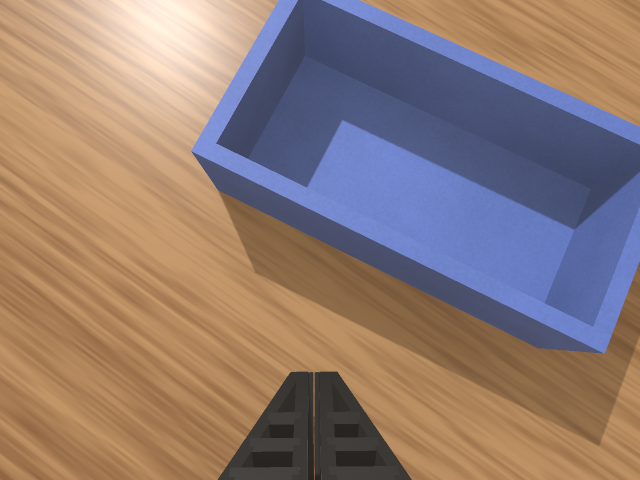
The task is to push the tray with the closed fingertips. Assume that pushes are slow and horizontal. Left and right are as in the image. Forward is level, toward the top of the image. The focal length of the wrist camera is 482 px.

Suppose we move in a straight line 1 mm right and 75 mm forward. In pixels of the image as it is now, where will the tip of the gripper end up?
(319, 89)

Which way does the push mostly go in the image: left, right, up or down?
up

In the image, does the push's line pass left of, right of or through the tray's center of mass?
Left of it

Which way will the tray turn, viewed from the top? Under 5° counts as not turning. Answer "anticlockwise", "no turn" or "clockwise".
clockwise
